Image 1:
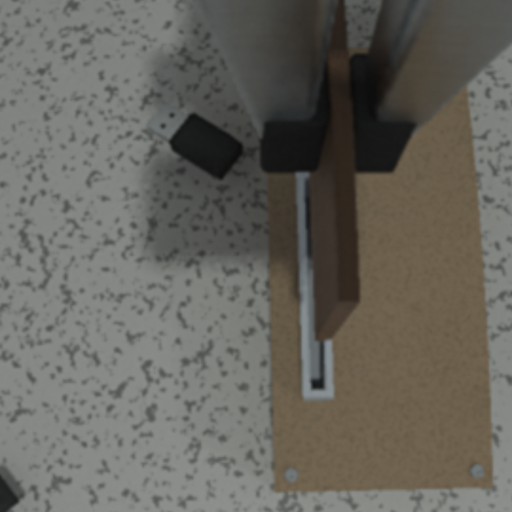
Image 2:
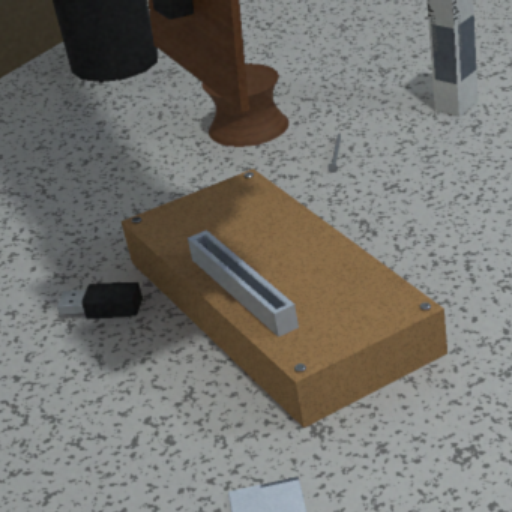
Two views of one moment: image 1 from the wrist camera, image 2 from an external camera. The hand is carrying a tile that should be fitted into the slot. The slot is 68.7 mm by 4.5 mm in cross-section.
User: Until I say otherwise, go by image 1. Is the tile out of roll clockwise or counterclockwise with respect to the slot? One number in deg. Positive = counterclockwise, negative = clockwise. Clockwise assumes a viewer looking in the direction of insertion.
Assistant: 0
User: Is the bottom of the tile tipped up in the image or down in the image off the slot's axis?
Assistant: Up
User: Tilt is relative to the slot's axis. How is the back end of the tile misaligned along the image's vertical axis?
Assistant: Tilted down
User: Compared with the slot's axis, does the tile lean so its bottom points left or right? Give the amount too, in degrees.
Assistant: Left, 4°
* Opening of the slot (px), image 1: (314, 279)
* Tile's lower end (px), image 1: (317, 183)
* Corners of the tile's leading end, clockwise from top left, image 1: (303, 42), (318, 42), (330, 340), (314, 341)
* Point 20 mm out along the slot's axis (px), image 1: (315, 263)
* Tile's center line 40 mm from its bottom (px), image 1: (334, 111)
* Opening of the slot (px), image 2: (238, 269)
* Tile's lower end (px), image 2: (199, 76)
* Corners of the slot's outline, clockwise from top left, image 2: (194, 238), (204, 234), (286, 304), (276, 308)
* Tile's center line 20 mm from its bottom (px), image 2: (193, 25)
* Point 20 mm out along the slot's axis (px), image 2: (230, 228)
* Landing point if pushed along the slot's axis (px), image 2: (238, 269)
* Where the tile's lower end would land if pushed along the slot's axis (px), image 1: (315, 279)
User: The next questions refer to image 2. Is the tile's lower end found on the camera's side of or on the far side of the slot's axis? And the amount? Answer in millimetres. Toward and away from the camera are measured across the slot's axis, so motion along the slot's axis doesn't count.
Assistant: 0 mm
